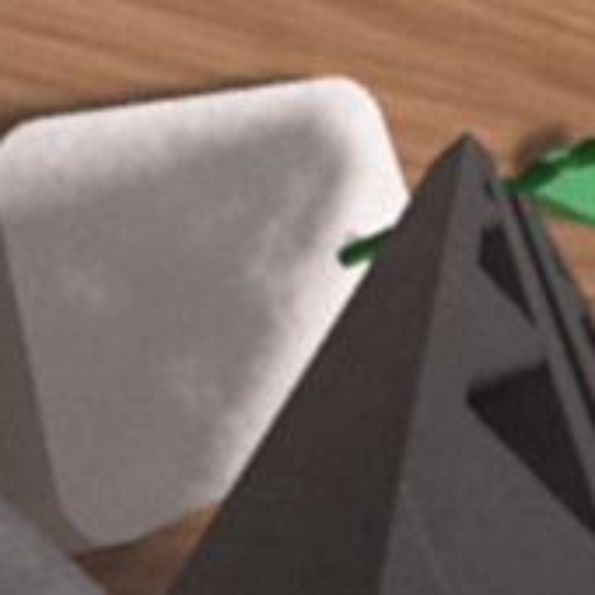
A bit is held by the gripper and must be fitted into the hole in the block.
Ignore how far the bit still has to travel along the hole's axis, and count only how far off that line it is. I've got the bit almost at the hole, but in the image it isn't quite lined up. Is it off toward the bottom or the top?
bottom
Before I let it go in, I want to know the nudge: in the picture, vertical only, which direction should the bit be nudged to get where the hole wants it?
Up
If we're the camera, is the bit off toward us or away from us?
toward us
